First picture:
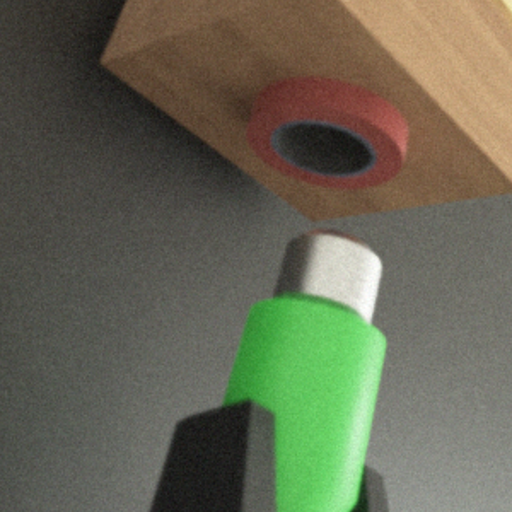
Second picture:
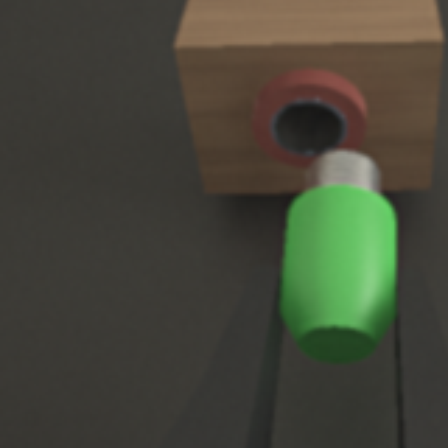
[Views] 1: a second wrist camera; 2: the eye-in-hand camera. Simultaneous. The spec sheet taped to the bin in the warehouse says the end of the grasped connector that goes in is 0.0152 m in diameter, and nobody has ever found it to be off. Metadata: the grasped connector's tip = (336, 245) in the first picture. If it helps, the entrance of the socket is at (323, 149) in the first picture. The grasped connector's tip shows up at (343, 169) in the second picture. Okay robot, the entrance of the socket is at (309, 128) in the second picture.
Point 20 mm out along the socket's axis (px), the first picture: (297, 264)
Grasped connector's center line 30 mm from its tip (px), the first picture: (289, 439)
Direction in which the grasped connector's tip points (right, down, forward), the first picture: [0.24, -0.80, 0.55]
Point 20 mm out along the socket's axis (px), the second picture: (306, 194)
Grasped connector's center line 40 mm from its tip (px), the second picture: (337, 333)
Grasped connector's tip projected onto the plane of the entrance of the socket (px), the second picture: (343, 127)
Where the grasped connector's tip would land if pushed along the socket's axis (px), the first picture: (351, 172)

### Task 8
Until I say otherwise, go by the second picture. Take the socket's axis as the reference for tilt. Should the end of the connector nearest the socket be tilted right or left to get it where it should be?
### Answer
left

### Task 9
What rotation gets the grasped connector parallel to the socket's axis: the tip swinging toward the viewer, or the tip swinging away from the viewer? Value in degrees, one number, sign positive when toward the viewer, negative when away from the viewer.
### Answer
-0.2
